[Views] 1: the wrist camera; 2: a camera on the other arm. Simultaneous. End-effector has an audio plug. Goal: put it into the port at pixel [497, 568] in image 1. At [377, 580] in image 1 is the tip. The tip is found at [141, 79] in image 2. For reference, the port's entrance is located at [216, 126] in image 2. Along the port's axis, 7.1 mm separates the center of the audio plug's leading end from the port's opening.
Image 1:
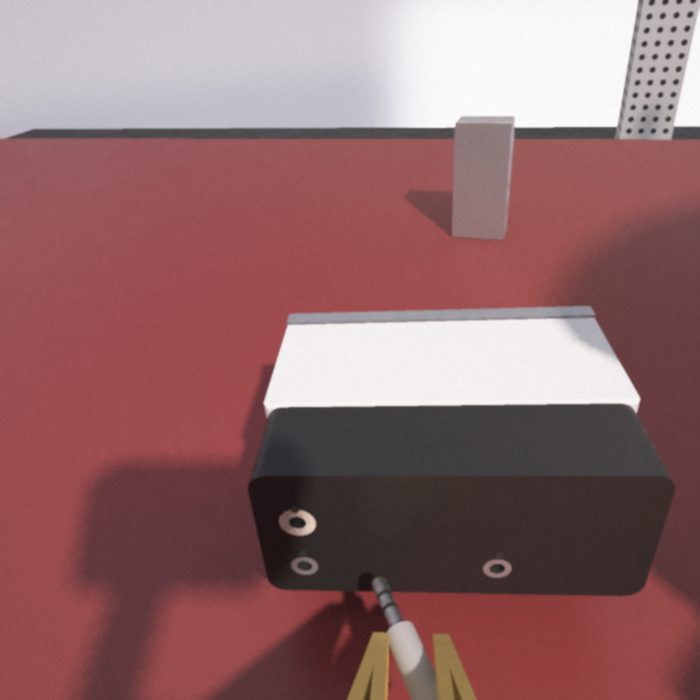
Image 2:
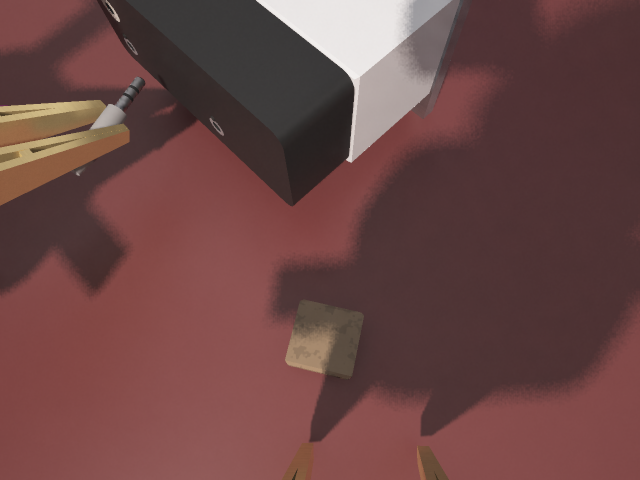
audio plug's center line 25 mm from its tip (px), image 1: [420, 679]
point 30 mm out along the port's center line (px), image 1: [518, 694]
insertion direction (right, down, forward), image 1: [0.07, -0.54, 0.84]
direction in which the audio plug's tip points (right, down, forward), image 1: [-0.30, -0.47, 0.83]
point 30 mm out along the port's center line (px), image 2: [142, 184]
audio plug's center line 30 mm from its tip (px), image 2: [88, 150]
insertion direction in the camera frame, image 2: [0.71, -0.66, 0.23]
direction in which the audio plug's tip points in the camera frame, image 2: [0.40, -0.85, 0.34]
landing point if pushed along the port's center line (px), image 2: [158, 67]
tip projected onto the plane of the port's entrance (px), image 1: [378, 555]
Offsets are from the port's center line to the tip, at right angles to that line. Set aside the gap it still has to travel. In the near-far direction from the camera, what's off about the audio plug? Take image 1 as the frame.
It's too near the camera.
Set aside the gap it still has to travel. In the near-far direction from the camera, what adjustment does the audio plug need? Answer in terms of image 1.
Move it farther from the camera.
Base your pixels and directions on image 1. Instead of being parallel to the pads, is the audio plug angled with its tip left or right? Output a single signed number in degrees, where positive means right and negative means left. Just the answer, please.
-22
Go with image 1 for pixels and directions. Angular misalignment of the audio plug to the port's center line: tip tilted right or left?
left
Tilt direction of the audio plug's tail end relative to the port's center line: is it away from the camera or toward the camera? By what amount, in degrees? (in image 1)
0°
